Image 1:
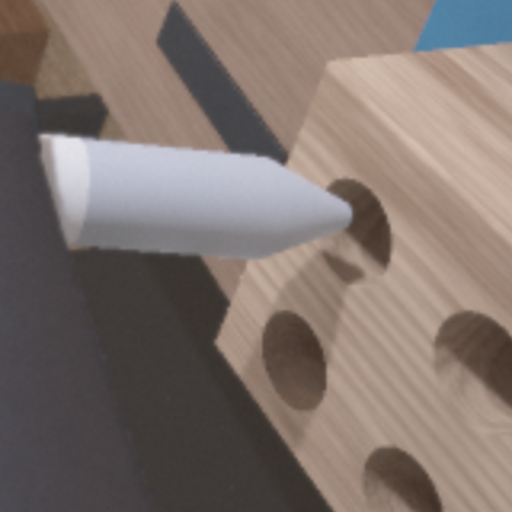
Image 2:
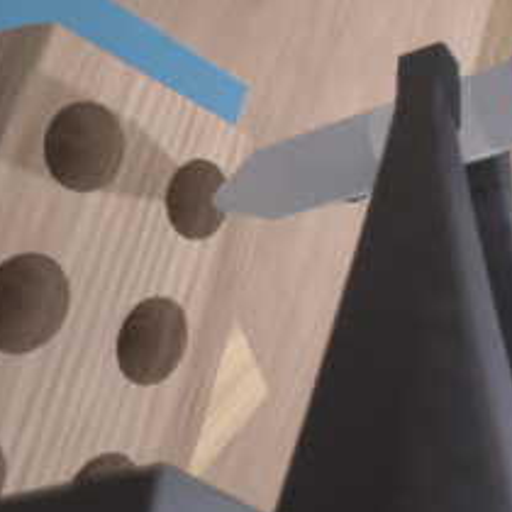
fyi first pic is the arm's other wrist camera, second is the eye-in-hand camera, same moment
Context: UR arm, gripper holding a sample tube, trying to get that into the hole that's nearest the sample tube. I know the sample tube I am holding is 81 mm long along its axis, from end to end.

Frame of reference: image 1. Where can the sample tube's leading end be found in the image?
(345, 215)
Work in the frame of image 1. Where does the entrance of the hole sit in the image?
(352, 232)
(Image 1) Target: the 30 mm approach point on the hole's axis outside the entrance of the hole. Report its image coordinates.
(174, 263)
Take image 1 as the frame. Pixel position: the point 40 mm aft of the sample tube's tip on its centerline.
(72, 191)
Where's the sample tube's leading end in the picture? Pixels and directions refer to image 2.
(218, 201)
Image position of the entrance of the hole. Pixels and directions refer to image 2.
(198, 199)
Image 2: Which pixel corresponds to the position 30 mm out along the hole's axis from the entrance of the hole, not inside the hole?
(316, 199)
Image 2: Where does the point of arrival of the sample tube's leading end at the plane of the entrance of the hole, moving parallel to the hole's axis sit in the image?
(211, 201)
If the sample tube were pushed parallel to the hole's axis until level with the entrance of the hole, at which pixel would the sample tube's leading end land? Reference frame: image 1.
(356, 213)
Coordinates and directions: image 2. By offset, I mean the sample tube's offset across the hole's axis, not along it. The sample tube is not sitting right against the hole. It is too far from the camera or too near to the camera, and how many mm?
Too far from the camera, by 3.1 mm.
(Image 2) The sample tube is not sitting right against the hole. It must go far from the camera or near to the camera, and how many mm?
Near to the camera, by 3.1 mm.
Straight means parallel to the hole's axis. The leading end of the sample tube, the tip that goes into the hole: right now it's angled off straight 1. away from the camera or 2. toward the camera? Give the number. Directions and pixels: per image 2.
2
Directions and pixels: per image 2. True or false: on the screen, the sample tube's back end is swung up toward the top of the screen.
True
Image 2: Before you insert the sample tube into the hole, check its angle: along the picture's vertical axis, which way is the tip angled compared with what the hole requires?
Down
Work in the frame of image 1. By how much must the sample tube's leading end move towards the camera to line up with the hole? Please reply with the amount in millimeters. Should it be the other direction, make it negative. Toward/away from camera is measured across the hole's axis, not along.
-1.7
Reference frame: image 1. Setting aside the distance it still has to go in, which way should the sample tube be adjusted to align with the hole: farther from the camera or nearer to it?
Farther
